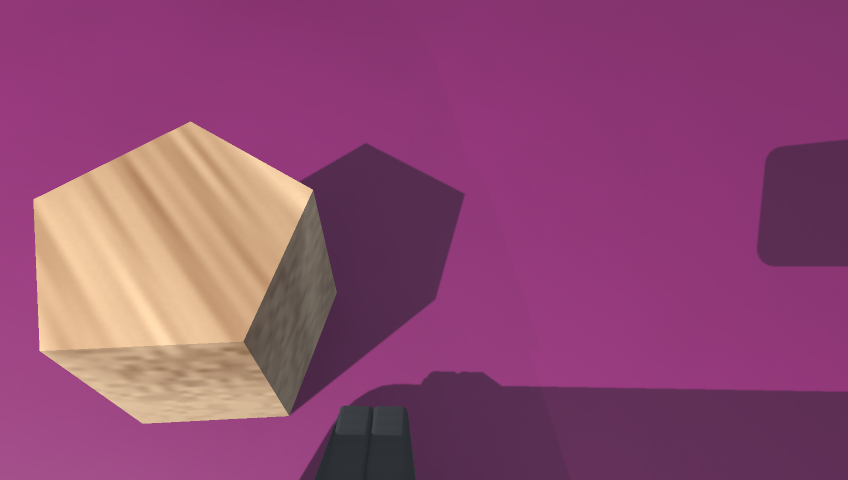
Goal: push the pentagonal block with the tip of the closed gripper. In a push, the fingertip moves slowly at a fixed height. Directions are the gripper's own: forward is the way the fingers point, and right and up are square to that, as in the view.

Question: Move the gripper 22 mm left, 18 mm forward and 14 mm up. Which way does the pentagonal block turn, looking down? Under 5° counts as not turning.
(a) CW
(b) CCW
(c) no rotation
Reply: c

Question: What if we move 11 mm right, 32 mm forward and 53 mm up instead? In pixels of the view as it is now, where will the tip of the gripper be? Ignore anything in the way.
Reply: (434, 152)
